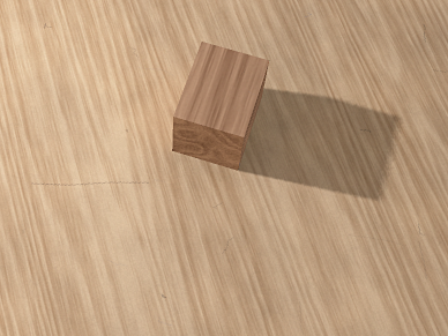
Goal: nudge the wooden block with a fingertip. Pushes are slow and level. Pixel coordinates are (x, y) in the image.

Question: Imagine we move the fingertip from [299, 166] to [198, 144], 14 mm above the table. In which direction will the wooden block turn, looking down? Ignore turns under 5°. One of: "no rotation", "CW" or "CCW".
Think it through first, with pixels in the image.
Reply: In the image, it goes mostly left.
The center of mass is at [219, 106]. Projected to the push's height, it's at [219, 112].
The push's line passes below the center of mass.
Pushing left, below the center of mass, turns it clockwise.
Answer: CW
